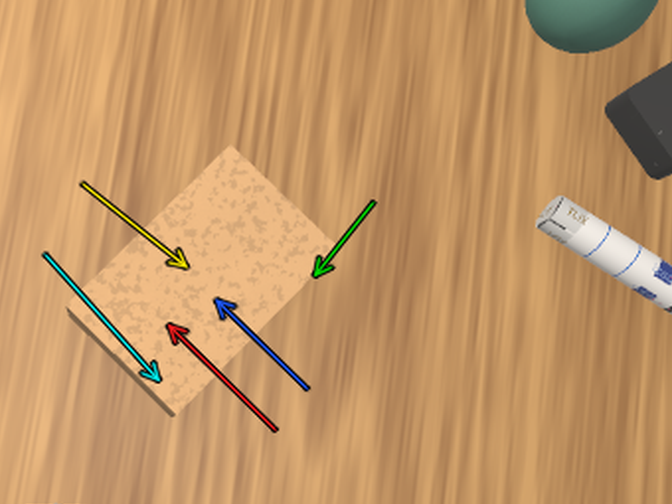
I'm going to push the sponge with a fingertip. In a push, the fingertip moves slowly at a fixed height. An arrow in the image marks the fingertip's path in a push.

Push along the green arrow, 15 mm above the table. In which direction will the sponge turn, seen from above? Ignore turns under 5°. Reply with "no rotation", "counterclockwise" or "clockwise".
clockwise
